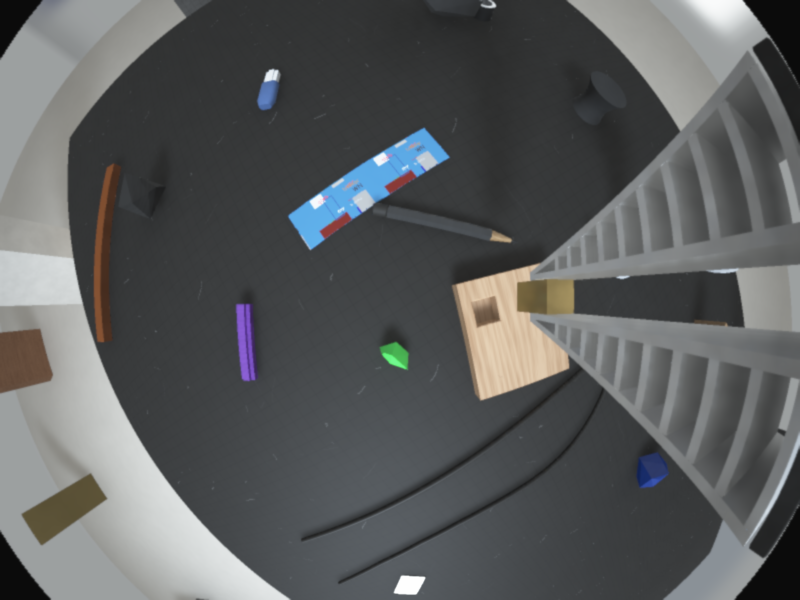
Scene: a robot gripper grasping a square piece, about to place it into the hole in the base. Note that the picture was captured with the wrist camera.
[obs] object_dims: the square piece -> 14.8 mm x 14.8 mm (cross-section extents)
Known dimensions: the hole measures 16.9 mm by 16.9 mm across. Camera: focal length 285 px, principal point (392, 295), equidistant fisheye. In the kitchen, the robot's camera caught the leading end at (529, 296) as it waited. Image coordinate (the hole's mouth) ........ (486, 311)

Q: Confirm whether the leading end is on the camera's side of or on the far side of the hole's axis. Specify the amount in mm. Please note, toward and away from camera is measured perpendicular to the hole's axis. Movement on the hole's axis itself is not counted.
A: far side, 8.0 mm
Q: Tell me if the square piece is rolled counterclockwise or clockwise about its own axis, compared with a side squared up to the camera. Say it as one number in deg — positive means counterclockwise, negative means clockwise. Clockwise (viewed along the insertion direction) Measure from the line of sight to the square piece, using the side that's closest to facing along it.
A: 0
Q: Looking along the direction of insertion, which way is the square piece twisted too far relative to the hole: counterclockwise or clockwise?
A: clockwise
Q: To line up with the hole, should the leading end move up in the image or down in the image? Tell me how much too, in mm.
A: down, 10.4 mm
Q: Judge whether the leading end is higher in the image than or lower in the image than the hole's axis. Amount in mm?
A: higher, 10.4 mm
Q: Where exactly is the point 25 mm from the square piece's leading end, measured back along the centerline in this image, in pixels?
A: (556, 296)
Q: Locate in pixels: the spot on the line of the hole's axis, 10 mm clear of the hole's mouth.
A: (491, 312)
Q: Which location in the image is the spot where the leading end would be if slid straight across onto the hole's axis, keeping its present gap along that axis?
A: (514, 315)
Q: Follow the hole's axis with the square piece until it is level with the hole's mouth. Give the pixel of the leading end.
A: (498, 296)
